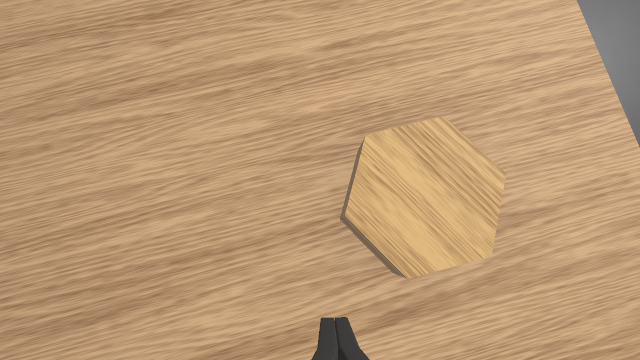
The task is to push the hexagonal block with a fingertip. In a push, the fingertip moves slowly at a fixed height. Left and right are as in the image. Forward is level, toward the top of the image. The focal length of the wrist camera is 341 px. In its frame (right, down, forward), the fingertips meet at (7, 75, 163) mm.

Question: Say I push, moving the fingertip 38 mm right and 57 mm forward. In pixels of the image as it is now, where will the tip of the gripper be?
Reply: (407, 217)

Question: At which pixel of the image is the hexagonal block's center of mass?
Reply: (417, 197)

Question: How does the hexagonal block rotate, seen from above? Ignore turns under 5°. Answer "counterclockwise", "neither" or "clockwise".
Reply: neither

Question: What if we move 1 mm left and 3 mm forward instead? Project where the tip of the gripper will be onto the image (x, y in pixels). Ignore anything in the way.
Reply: (332, 330)

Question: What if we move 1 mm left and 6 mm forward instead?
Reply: (332, 324)
